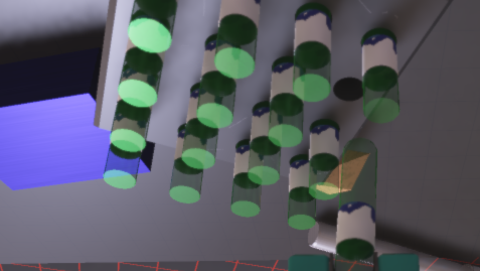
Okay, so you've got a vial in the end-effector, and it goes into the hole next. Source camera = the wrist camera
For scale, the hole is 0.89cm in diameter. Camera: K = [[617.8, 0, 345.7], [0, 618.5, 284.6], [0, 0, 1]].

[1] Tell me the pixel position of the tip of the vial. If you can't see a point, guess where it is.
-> x=360, y=149
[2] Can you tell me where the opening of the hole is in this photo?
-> x=349, y=89
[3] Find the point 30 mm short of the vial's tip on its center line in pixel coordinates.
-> x=355, y=249
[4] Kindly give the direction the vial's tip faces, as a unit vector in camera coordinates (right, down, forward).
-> [0.05, -0.84, 0.53]
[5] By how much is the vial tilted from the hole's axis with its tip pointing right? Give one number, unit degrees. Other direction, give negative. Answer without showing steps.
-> 3
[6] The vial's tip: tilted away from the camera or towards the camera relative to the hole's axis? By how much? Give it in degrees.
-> Away, 6°
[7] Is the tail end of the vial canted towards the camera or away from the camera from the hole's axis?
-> Towards
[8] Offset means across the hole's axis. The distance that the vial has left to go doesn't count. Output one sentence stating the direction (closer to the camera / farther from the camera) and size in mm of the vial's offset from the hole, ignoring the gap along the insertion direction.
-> The vial is 6.2 mm closer to the camera.
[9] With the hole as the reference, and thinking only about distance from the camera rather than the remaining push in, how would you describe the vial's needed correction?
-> Further from the camera
